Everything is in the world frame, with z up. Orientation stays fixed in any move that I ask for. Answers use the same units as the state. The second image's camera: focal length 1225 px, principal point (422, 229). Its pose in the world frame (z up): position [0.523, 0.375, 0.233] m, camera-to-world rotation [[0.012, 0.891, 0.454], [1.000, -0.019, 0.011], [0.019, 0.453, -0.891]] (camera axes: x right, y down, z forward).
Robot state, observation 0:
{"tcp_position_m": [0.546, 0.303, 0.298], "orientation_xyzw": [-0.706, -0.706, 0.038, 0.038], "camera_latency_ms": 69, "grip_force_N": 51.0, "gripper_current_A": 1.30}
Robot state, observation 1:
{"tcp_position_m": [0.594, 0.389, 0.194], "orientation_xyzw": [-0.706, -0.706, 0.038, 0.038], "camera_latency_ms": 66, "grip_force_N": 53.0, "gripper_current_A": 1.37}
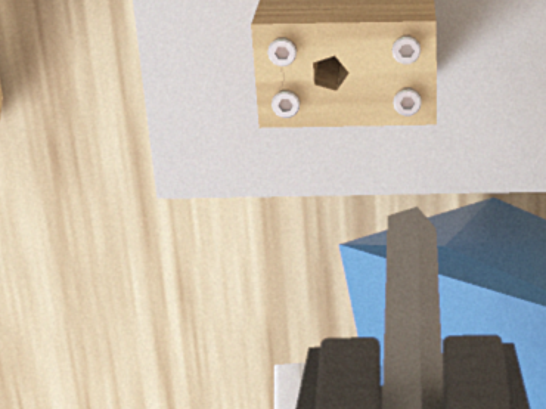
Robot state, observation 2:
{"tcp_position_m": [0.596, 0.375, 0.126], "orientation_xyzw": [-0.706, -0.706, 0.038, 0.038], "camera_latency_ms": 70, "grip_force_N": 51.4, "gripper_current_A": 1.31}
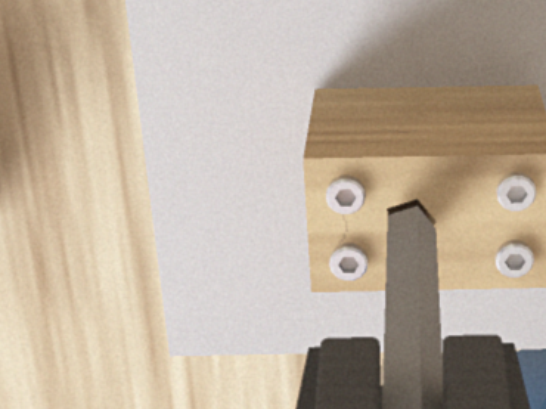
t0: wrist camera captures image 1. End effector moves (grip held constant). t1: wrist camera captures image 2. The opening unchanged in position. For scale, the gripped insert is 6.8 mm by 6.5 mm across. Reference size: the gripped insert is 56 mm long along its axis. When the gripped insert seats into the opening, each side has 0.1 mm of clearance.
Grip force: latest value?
51.4 N
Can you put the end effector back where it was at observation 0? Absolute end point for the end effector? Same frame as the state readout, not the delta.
[0.546, 0.303, 0.298]
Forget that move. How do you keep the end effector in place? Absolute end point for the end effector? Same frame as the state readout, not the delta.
[0.596, 0.375, 0.126]
